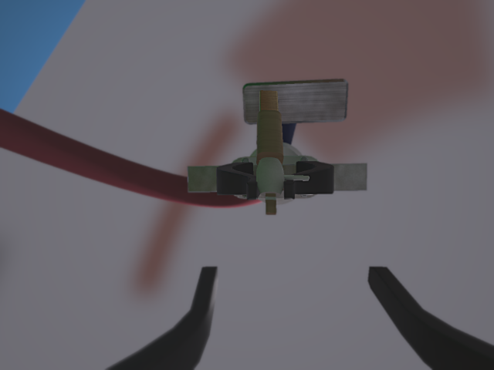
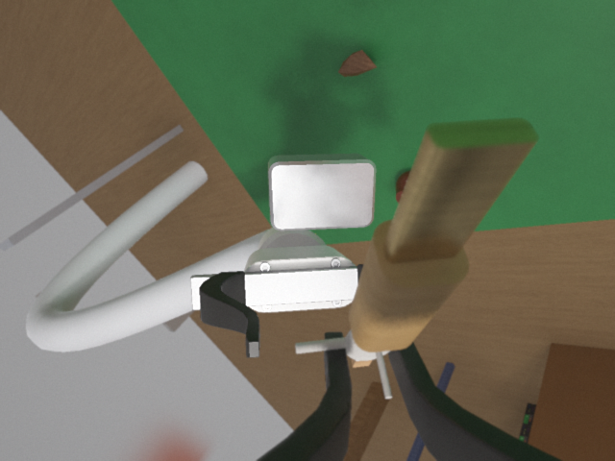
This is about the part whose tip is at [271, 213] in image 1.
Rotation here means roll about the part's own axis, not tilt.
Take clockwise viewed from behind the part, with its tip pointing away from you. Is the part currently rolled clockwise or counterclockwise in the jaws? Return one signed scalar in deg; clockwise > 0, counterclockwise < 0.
-7

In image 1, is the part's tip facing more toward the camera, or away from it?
Toward
